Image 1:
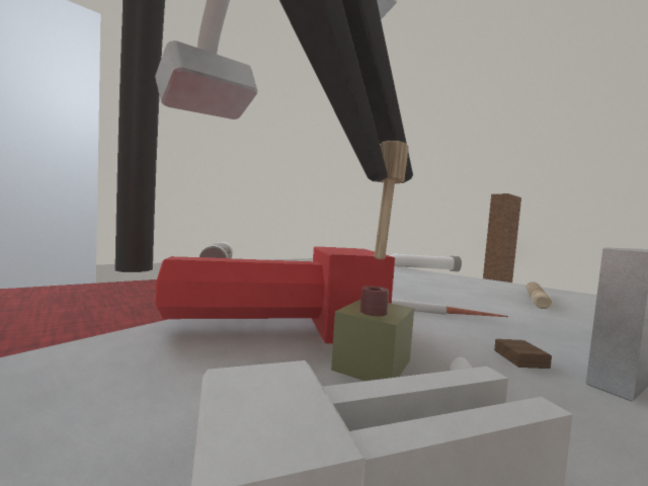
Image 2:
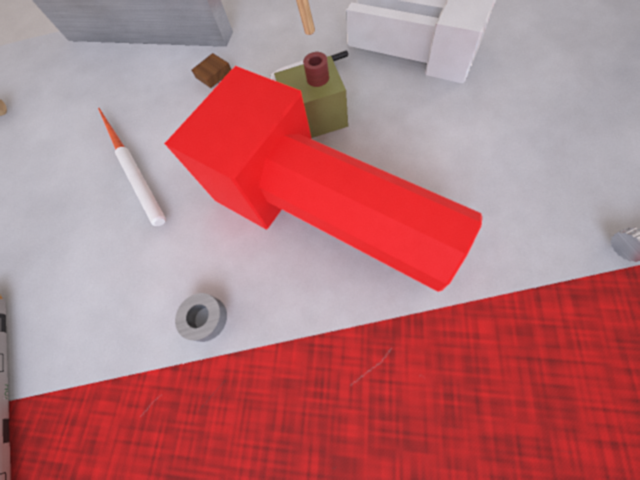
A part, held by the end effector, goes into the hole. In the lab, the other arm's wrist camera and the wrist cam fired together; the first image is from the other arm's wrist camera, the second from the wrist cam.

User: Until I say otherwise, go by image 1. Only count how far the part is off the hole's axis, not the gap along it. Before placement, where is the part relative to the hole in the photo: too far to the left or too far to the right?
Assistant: It's too far to the right.
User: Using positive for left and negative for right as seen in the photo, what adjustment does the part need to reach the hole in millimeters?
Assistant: +0.8 mm
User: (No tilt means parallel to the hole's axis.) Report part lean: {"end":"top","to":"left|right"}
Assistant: {"end":"top","to":"right"}
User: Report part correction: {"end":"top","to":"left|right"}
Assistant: {"end":"top","to":"left"}
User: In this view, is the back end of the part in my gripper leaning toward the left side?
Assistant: No
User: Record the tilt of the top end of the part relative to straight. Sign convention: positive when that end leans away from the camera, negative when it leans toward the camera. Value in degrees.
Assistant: 4.6°
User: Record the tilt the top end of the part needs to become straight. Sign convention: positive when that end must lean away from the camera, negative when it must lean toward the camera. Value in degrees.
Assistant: -4.6°
